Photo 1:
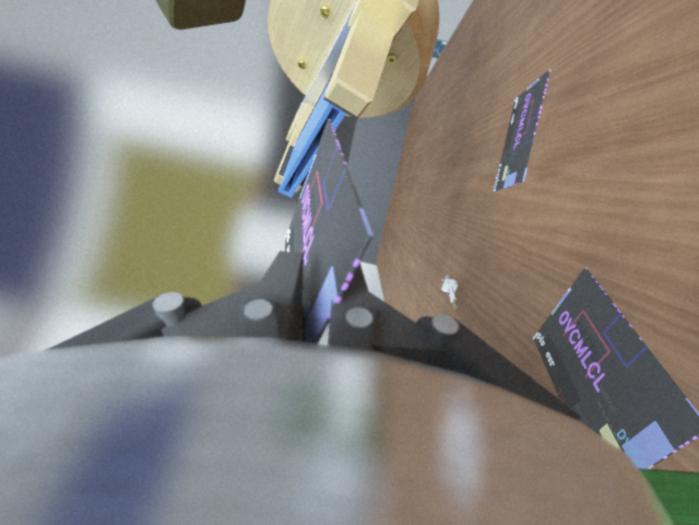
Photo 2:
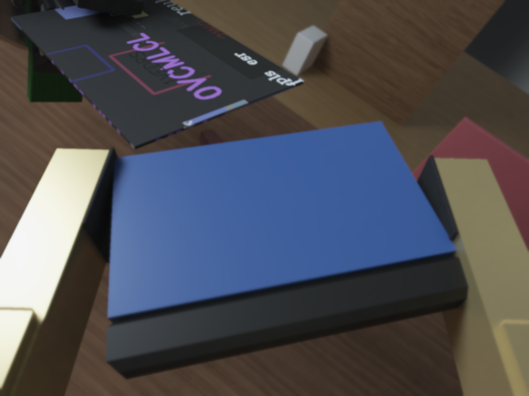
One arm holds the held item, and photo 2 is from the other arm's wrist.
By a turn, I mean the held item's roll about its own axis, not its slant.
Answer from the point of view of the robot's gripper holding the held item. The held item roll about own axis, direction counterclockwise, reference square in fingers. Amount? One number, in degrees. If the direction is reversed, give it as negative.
-17
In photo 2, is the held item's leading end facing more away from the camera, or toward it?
Toward
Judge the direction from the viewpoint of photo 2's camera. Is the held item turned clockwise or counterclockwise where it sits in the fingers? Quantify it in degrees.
17° counterclockwise
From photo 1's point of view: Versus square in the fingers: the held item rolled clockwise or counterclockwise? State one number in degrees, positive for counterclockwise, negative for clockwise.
-17
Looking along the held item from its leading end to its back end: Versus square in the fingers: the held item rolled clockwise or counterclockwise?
Counterclockwise
